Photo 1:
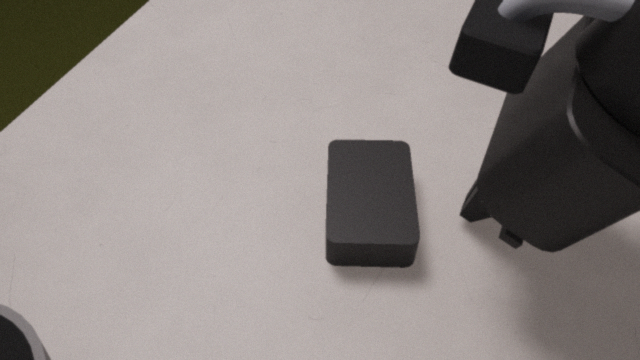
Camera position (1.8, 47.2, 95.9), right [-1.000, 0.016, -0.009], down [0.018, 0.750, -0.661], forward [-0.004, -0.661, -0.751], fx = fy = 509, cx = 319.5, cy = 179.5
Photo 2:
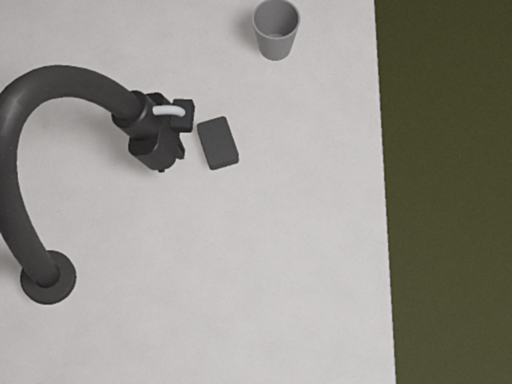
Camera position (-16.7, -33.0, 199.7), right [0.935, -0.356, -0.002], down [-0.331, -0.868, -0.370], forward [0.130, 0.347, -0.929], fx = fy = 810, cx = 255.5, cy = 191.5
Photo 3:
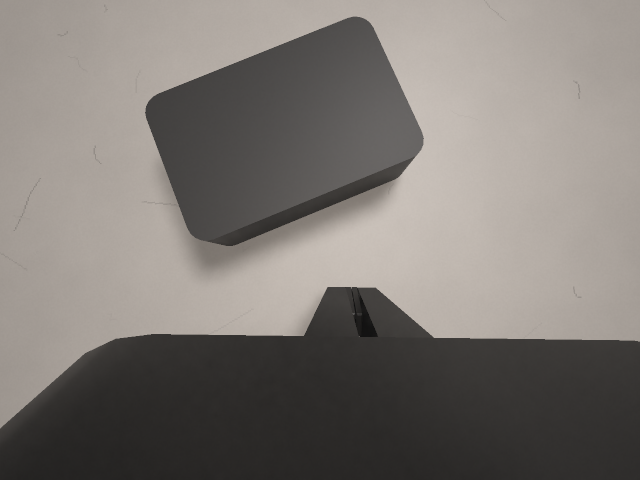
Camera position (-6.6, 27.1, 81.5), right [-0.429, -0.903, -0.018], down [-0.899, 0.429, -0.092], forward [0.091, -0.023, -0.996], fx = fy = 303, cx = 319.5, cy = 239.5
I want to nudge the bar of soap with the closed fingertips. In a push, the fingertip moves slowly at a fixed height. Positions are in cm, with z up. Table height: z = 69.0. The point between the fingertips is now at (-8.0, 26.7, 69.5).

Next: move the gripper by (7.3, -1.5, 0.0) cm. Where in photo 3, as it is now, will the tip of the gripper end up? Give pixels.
(305, 119)

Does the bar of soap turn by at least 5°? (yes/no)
yes

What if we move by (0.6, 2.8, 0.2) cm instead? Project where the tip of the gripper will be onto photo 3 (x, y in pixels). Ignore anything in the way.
(279, 314)

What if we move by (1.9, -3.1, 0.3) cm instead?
(402, 217)

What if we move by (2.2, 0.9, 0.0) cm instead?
(304, 255)
